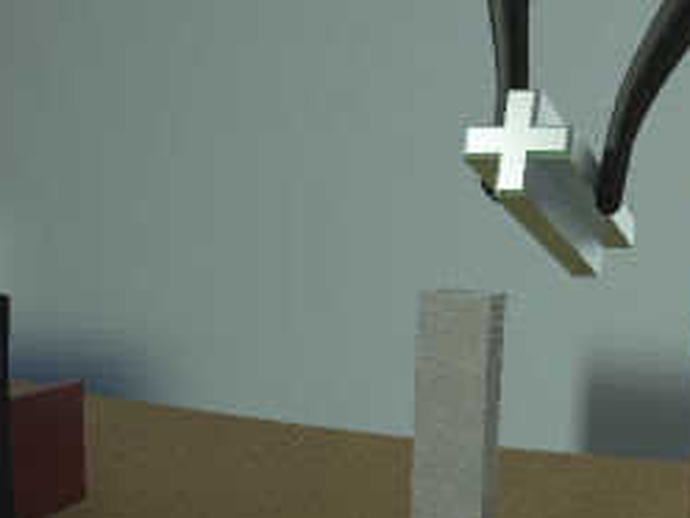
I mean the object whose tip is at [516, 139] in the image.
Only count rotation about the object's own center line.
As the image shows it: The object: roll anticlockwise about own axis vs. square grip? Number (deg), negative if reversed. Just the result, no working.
5.7
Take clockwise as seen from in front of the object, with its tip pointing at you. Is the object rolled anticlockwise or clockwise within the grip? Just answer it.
anticlockwise
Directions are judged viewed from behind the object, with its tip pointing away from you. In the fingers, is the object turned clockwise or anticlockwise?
clockwise
